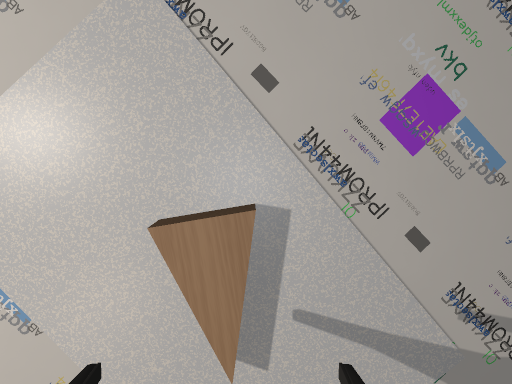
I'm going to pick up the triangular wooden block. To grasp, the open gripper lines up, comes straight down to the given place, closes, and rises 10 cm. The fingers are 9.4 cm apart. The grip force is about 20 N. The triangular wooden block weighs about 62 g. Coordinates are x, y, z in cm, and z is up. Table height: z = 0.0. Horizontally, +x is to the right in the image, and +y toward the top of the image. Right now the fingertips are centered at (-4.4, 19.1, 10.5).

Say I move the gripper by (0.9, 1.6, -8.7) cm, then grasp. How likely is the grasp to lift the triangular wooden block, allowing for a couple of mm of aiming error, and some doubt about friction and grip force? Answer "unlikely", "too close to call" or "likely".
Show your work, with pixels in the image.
Open fingertips: (172, 261) and (318, 262)
Their height above the table: 1.8 cm
Way in: a finger hits the triangular wooden block at (168, 266).
Answer: unlikely
